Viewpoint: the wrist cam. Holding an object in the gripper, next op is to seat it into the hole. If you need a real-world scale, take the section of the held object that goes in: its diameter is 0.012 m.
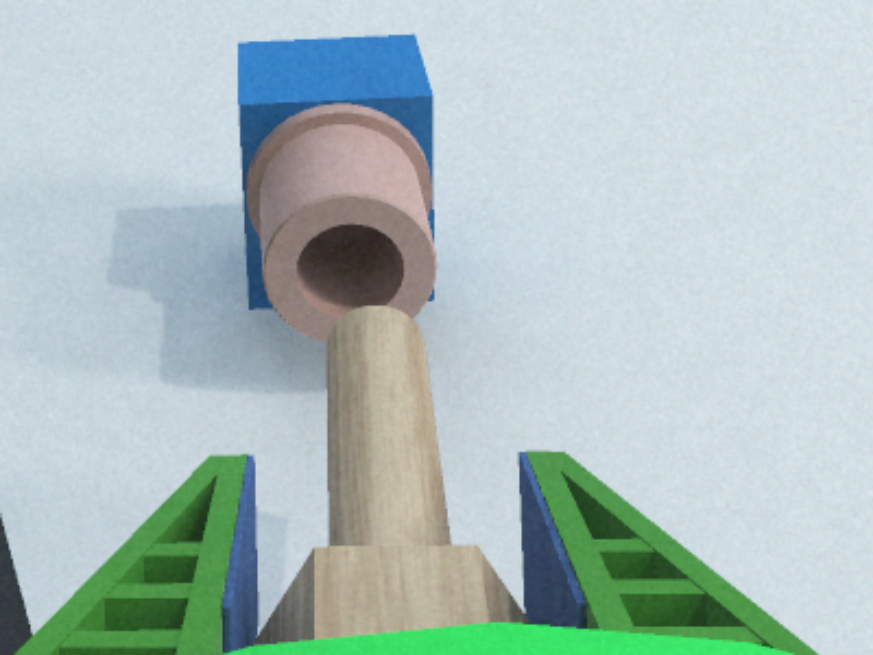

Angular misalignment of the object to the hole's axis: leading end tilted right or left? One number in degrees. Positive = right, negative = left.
+3
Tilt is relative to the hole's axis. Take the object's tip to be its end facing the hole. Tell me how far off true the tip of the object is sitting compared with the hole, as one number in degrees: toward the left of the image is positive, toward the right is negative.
-3°
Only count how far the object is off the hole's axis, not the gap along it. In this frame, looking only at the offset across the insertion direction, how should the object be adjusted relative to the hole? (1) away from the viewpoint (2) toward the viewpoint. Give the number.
1
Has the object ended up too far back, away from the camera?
No
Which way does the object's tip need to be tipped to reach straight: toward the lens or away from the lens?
Toward the lens, by 4°.
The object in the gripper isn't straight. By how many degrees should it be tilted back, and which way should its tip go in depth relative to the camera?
4°, tip toward the camera
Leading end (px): (376, 349)
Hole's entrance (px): (350, 271)
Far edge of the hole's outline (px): (356, 317)
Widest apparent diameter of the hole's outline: 108 px
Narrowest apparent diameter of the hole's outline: 93 px
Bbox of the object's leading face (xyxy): [326, 305, 425, 392]
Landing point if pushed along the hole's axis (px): (356, 224)
